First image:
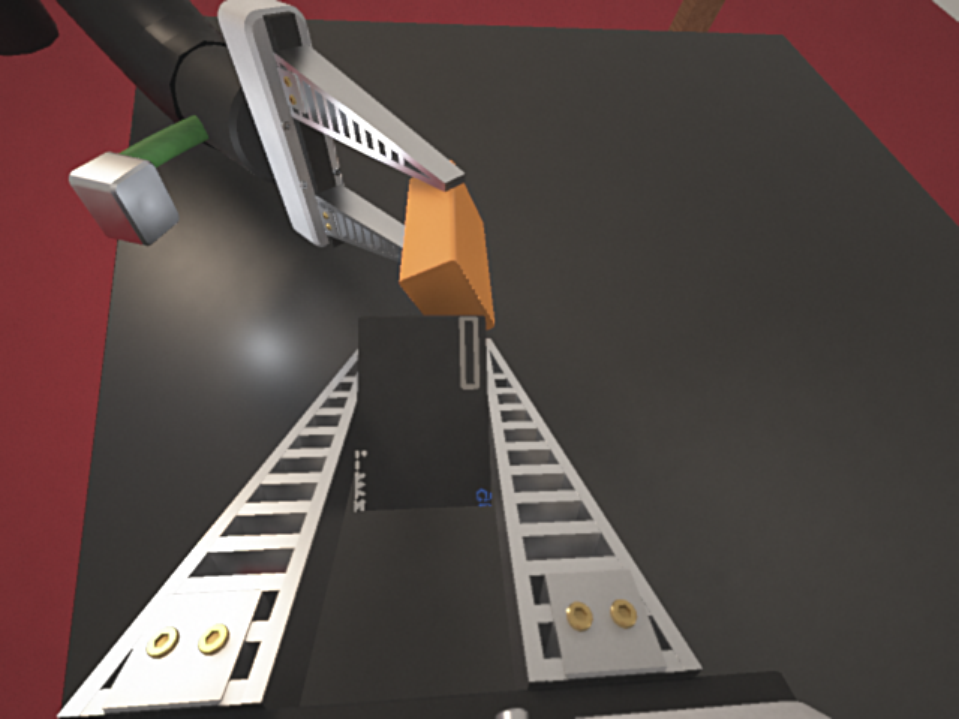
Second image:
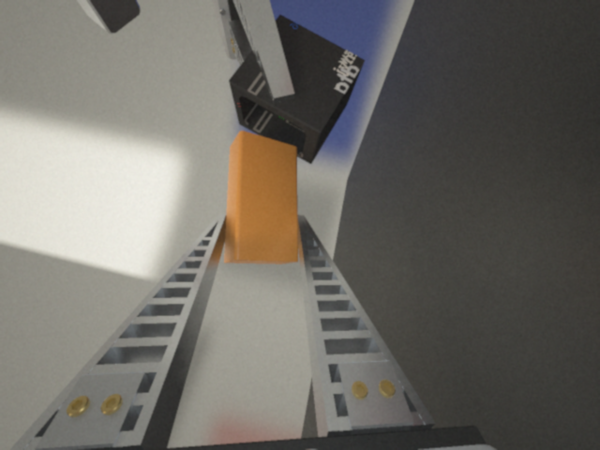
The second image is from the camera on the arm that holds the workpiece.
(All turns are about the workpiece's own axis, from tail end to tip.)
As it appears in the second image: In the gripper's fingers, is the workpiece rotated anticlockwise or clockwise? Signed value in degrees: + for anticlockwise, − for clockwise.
-26
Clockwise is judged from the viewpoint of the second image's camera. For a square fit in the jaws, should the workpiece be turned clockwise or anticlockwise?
anticlockwise
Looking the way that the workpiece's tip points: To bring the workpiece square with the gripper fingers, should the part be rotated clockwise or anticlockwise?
anticlockwise
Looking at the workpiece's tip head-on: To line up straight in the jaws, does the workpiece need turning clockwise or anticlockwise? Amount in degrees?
clockwise, 26°
